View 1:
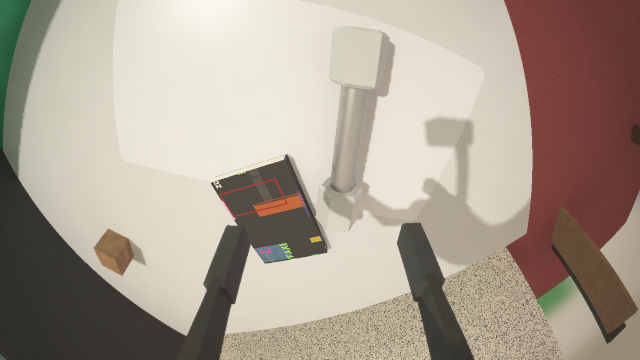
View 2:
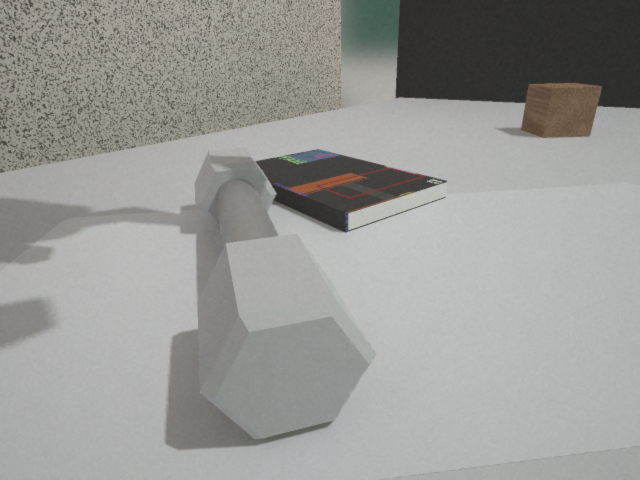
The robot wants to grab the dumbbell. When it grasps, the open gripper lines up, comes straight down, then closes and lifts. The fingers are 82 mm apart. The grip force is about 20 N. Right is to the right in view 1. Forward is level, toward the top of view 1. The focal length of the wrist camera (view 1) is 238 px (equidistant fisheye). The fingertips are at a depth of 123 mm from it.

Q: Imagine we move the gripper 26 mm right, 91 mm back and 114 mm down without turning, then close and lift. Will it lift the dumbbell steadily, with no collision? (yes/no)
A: no

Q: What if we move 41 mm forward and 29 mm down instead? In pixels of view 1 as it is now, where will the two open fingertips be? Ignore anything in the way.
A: (249, 143) and (398, 141)

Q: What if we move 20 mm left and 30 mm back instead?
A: (228, 266) and (357, 268)
